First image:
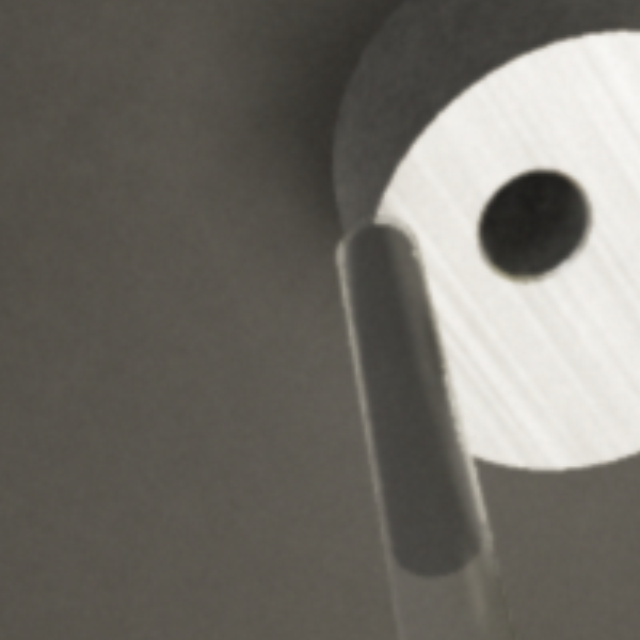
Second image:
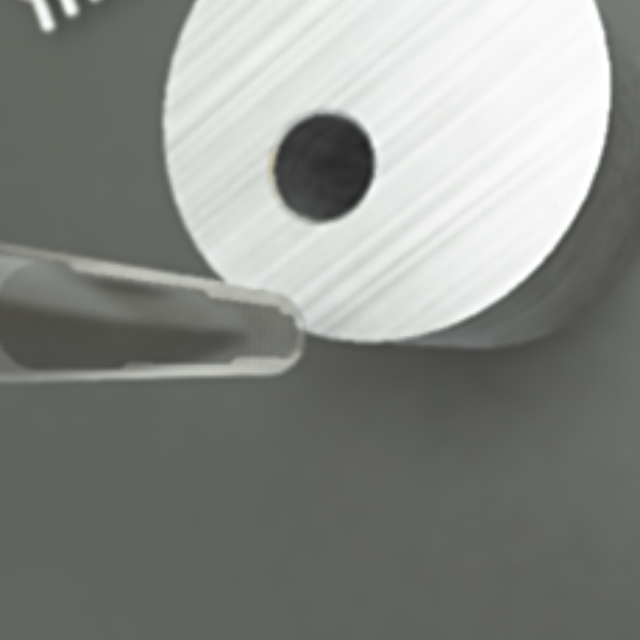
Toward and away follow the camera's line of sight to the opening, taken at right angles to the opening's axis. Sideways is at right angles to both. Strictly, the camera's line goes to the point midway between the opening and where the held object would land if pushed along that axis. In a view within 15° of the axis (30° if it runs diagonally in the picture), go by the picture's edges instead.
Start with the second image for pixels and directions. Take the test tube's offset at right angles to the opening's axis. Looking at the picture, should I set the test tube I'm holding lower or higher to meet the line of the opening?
higher

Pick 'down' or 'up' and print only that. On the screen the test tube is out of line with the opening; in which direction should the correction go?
up

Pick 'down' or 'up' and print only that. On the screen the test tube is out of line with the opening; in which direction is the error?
down

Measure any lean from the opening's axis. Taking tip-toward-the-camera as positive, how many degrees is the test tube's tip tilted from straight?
-6 degrees

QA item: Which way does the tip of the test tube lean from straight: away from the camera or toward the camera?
The tip leans 6° away from the camera.

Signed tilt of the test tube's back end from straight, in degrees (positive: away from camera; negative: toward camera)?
-6°
